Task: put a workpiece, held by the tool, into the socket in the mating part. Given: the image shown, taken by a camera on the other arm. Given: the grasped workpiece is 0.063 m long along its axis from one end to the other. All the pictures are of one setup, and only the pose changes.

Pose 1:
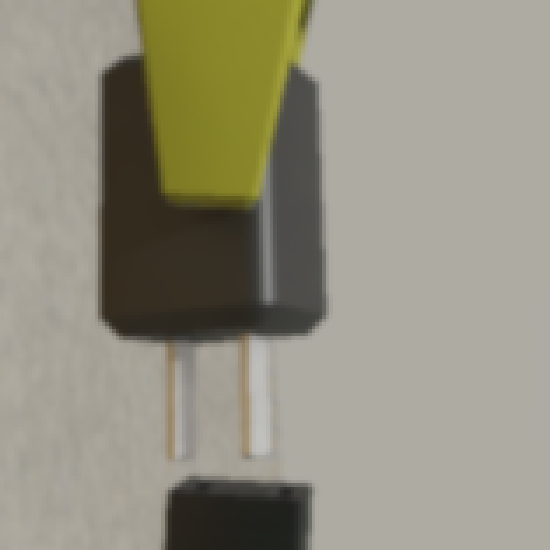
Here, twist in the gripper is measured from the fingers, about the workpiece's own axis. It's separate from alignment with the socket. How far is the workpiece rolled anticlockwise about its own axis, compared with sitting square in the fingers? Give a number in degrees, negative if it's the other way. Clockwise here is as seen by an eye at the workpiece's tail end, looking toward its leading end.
-26

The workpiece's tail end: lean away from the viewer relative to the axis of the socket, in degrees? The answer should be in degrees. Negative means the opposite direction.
8
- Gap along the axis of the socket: 4.0 mm

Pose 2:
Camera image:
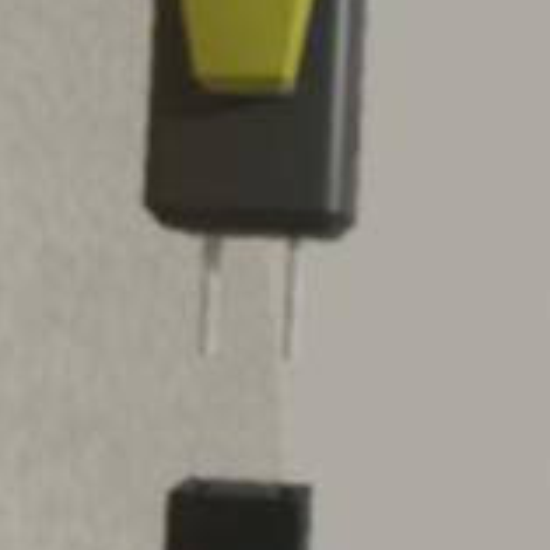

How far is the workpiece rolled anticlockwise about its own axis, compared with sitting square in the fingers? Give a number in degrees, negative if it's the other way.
0

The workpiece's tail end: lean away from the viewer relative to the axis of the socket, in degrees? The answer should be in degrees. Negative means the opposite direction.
0
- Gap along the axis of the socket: 19.6 mm

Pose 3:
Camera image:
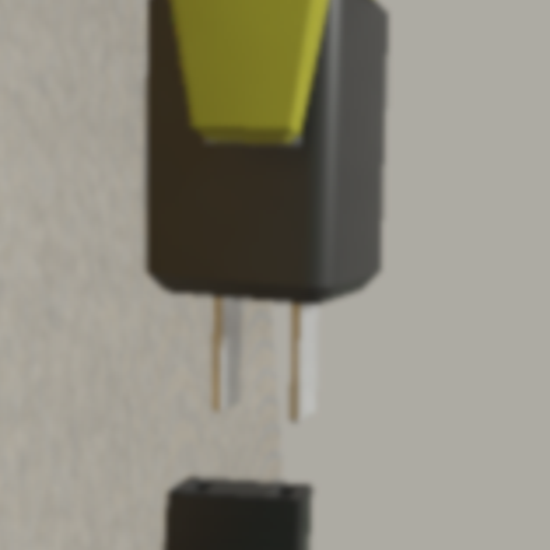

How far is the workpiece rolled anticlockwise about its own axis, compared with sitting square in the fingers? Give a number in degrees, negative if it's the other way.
-16

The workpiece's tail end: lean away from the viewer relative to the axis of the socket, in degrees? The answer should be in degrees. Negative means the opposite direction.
-8
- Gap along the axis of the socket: 11.3 mm

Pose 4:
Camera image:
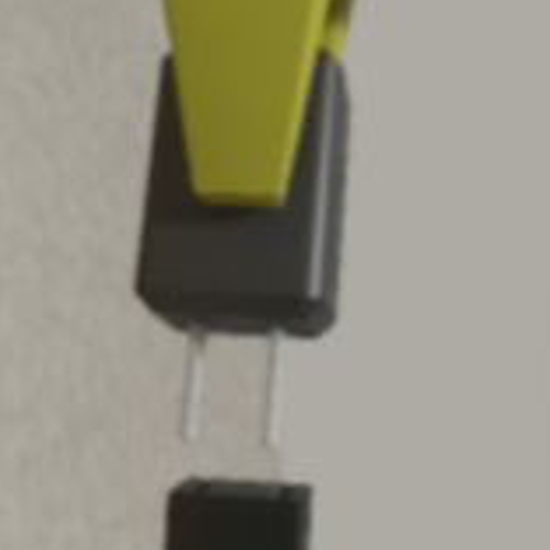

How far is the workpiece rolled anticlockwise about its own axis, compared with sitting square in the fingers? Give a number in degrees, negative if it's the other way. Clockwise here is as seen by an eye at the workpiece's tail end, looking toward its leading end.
-4

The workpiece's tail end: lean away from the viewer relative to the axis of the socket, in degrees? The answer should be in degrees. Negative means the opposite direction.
12
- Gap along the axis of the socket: 5.8 mm

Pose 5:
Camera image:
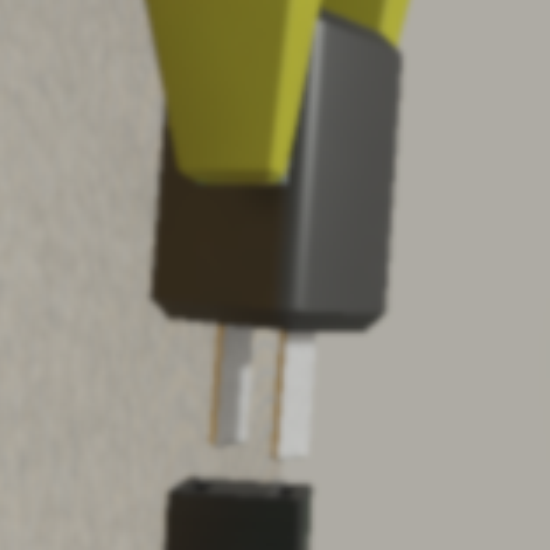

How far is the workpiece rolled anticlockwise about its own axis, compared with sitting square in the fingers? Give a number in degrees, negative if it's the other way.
-25

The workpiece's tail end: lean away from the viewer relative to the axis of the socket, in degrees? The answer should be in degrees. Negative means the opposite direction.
-1
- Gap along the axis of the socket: 6.0 mm

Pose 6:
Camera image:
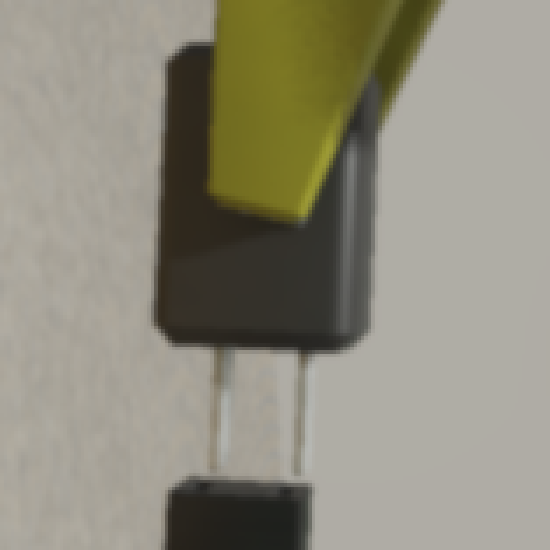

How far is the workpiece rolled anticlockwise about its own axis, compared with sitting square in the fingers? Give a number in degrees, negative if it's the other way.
-3

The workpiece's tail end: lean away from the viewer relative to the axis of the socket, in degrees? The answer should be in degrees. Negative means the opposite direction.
0
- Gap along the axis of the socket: 2.7 mm

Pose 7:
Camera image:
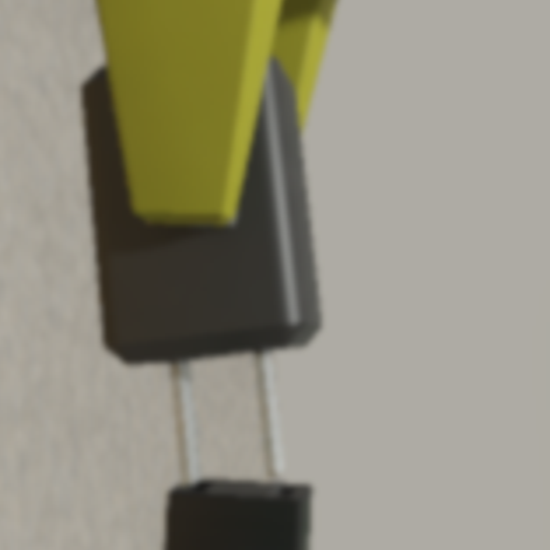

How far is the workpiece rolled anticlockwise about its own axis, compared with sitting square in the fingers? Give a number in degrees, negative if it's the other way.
0

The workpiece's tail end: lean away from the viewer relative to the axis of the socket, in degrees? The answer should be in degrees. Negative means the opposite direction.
5
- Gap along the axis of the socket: 1.4 mm

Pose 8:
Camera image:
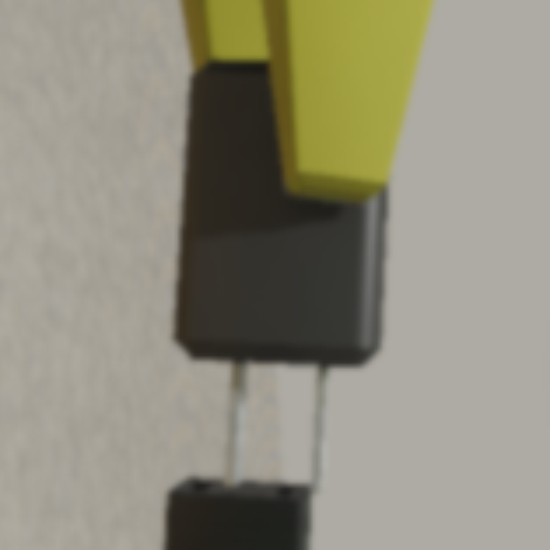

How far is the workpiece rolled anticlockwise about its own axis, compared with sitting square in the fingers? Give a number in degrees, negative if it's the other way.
-21

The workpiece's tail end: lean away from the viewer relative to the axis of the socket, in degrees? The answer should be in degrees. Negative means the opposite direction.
3
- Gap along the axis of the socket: 0.3 mm
